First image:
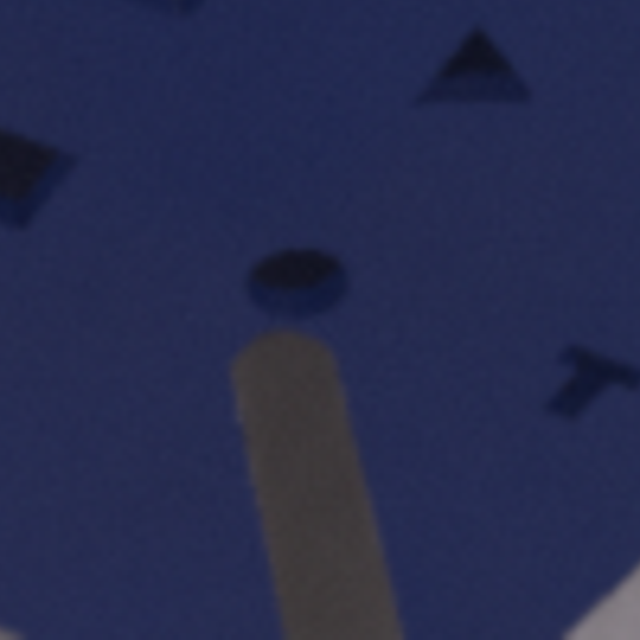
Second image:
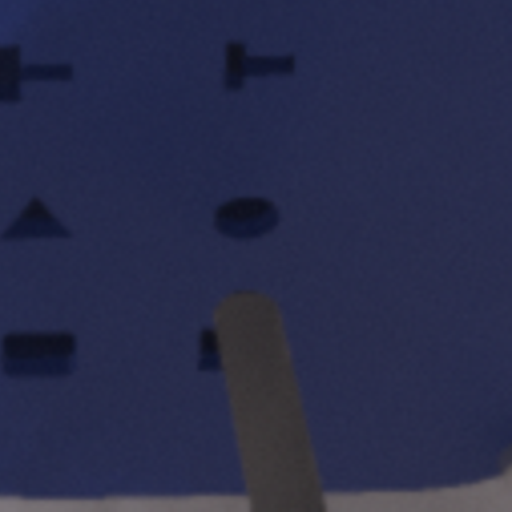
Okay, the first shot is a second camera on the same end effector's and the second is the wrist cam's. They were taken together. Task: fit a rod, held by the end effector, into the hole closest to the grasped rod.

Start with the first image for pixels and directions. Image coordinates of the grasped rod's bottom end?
(279, 350)

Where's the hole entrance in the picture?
(298, 284)

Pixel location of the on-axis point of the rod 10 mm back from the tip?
(326, 561)

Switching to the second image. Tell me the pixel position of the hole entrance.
(246, 218)

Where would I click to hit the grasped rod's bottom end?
(244, 303)

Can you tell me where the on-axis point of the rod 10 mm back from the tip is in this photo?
(272, 435)

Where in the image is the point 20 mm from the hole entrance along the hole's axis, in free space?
(303, 490)

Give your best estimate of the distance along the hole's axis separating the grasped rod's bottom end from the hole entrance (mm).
5.2

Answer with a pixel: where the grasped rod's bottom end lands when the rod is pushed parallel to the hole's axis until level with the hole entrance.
(231, 240)

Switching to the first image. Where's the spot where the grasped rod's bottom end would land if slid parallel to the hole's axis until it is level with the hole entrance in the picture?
(261, 255)

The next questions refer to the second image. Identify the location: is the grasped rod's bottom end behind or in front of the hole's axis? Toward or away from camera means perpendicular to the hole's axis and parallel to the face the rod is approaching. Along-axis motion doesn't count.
behind

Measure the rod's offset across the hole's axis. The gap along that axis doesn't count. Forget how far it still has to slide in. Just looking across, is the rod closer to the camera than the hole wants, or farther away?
farther away

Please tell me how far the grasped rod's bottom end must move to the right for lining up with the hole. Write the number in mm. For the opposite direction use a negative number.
1.4

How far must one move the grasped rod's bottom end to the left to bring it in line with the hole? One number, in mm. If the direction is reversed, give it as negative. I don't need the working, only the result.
-1.4

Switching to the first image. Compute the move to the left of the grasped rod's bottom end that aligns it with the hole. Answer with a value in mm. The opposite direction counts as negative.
-1.5
